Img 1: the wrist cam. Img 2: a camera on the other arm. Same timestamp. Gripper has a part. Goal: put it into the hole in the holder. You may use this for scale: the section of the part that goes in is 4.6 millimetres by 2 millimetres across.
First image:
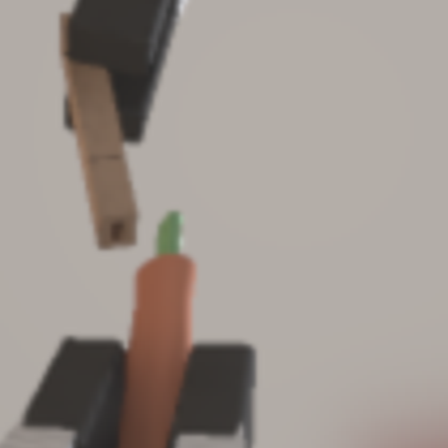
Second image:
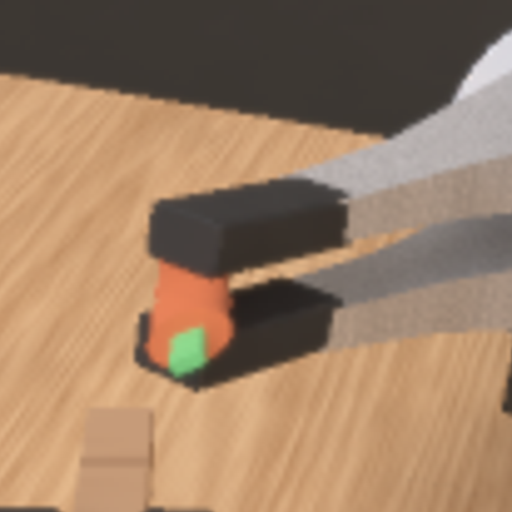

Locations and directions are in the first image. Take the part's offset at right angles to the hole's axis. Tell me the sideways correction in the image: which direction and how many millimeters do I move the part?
Left, 7.6 mm
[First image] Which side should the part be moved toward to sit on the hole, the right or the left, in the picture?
left
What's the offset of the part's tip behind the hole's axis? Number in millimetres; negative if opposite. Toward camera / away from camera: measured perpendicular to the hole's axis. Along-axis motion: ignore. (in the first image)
-7.0
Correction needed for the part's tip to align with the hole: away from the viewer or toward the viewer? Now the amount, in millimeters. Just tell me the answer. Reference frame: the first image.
7.0 mm away
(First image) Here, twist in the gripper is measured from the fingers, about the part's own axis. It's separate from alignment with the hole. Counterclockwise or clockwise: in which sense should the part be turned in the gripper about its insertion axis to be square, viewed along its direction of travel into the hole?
Counterclockwise
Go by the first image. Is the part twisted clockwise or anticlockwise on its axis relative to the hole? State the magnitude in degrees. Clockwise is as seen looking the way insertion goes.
Unclear from this view: probably between 33 deg clockwise and 2 deg clockwise. A closer look or another angle would help.
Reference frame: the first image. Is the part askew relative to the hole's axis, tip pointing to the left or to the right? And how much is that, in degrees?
16 deg right
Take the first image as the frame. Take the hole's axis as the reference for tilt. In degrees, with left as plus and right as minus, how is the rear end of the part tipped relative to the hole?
+16°
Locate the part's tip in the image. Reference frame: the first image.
[170, 219]
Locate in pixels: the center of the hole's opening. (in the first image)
[117, 231]
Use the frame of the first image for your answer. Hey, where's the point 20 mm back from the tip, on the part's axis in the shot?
[158, 346]
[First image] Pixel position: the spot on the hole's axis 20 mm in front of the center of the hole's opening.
[144, 351]
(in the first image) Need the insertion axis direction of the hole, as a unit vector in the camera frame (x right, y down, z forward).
[-0.25, -0.76, 0.60]
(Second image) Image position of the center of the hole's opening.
[121, 425]
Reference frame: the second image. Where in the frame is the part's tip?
[187, 363]
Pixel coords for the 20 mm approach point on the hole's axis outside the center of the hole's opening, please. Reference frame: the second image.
[131, 332]
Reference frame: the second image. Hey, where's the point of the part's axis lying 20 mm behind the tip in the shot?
[191, 310]
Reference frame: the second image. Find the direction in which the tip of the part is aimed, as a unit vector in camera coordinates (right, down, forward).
[0.02, 0.31, -0.95]
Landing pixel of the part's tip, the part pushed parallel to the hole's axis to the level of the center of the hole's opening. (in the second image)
[186, 387]
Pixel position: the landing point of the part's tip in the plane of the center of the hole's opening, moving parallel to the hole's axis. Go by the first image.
[163, 192]
